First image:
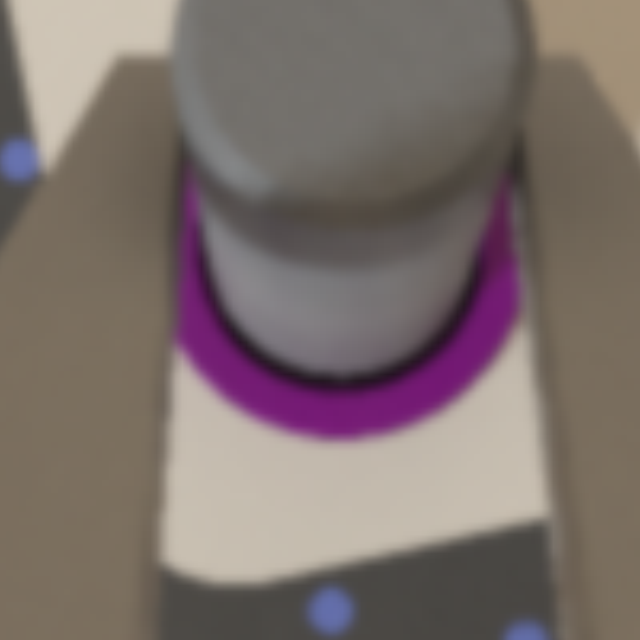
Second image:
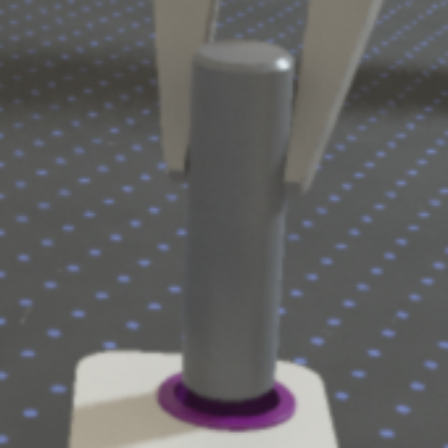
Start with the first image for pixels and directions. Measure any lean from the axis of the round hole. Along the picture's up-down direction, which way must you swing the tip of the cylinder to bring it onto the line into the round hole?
Upward

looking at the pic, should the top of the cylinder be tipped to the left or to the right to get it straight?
left
